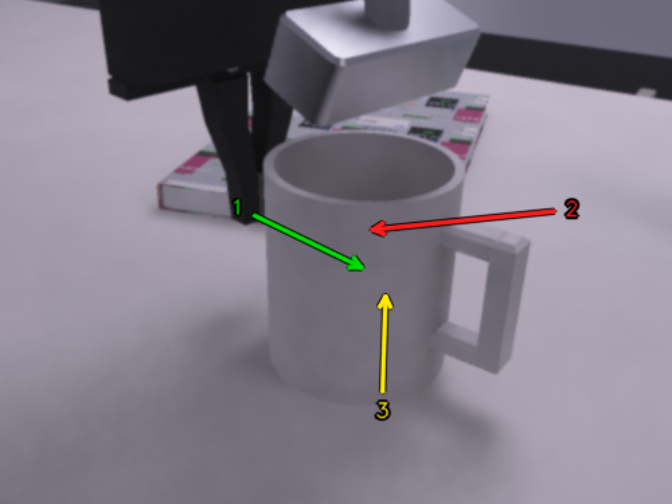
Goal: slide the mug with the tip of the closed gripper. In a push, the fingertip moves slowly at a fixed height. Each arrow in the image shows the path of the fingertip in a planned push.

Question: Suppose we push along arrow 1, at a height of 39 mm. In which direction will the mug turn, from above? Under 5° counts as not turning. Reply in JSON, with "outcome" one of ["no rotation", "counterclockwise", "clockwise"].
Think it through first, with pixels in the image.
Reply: The push goes from (254, 215) to (361, 267).
In the image, it goes mostly right.
The center of mass is at (372, 280). Projected to the push's height, it's at (373, 271).
The push's line passes through the center of mass.
Pushing right, through the center of mass, slides it with almost no turn.
Answer: {"outcome": "no rotation"}
